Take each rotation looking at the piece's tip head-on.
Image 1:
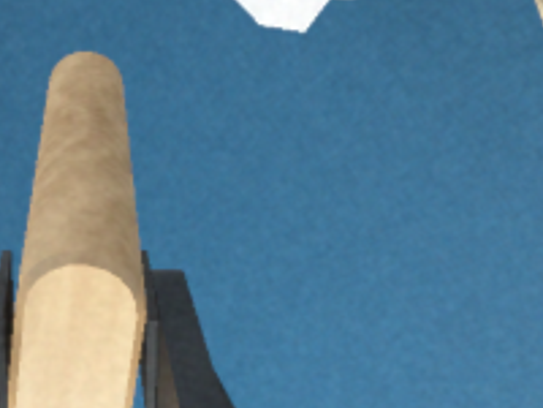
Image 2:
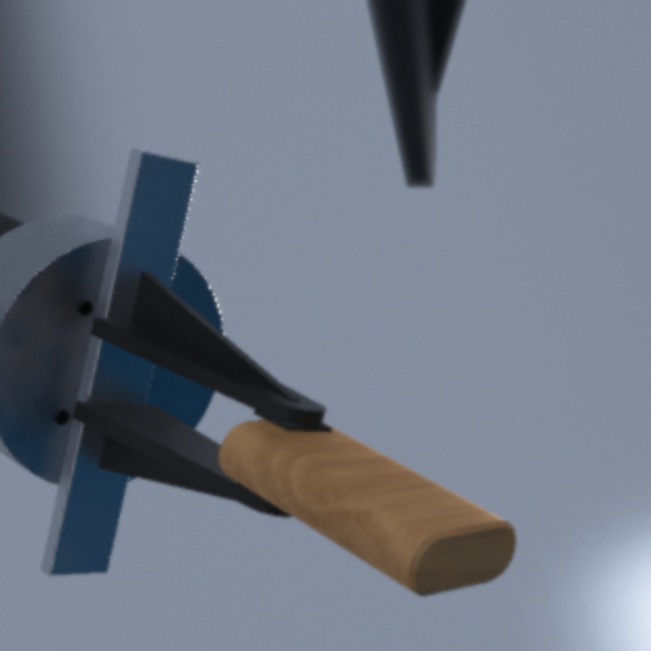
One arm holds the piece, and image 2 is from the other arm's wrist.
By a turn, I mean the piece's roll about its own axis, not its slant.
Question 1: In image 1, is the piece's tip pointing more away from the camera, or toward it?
Away
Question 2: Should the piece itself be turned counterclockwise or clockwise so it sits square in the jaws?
Clockwise
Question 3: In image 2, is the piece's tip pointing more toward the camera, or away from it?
Toward
